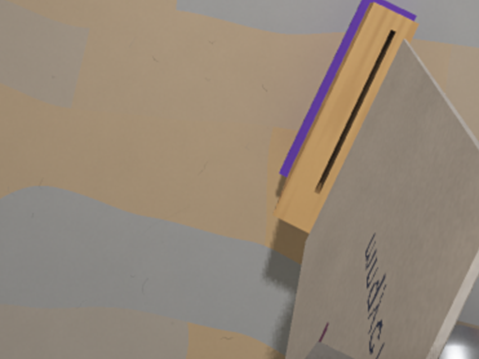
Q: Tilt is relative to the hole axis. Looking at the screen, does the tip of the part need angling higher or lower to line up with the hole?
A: Lower
